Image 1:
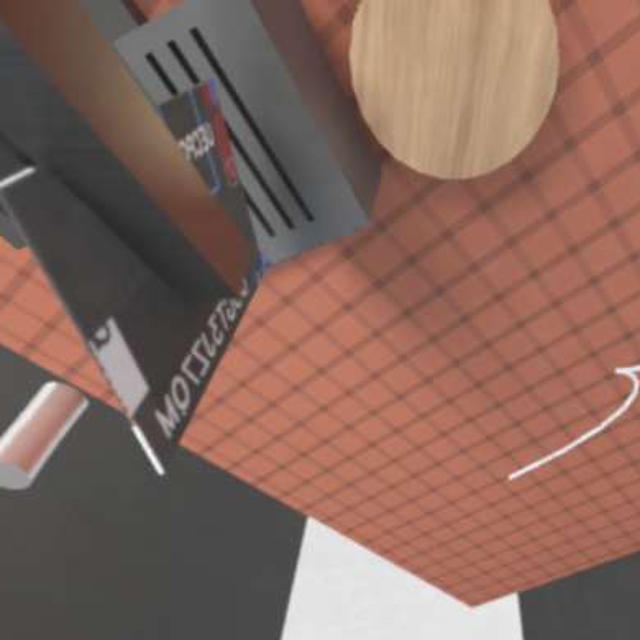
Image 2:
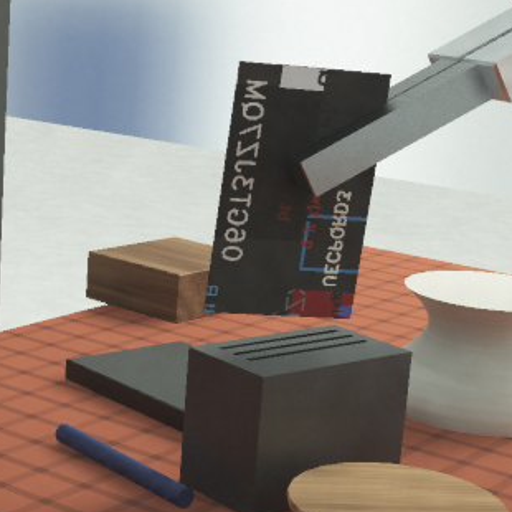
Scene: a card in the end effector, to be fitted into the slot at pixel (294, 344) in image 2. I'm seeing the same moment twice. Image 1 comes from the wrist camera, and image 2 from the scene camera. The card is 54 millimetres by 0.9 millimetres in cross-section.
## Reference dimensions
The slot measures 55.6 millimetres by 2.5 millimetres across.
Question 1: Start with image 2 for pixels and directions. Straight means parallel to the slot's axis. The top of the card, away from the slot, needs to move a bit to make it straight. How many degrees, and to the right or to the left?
4° to the left
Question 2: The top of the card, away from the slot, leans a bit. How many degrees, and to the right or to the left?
4° to the right
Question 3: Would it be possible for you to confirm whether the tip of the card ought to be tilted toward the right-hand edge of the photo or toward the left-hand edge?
It ought to be tilted toward the right-hand edge.
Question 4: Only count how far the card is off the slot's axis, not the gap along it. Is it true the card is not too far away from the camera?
Yes
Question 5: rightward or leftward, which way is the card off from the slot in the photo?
leftward
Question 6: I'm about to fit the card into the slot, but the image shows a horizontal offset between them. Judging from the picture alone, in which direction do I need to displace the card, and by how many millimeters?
Right, 6.5 mm.
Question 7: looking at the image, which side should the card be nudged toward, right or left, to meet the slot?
right
